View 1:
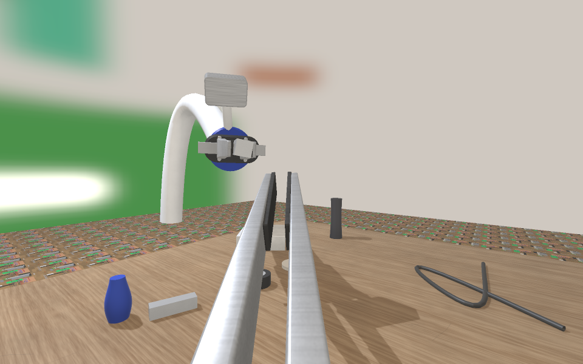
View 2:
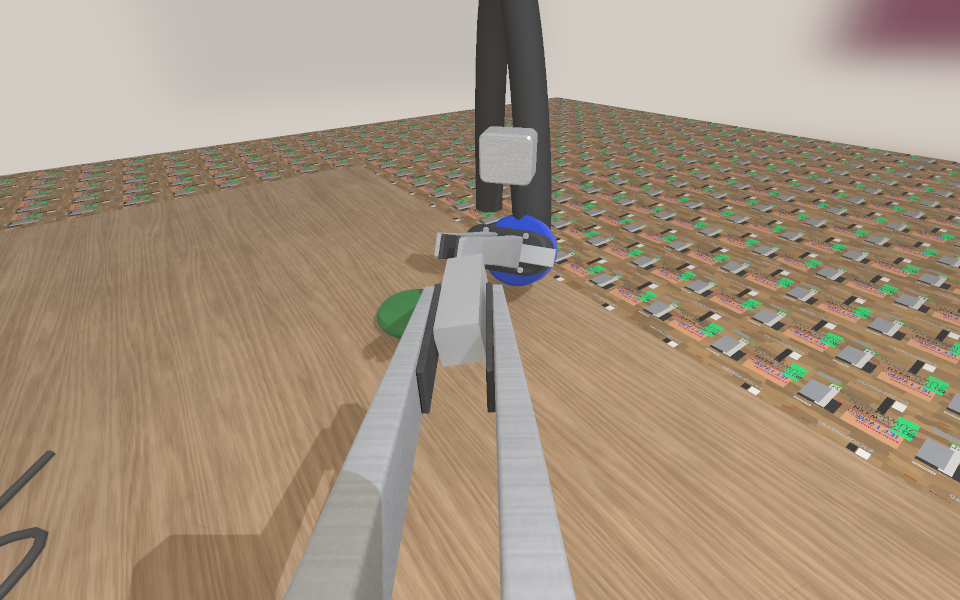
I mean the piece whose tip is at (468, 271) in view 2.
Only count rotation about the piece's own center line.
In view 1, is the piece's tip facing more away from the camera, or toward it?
Toward

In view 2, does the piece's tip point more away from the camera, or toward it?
Away

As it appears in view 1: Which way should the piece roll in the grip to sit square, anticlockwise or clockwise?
Anticlockwise
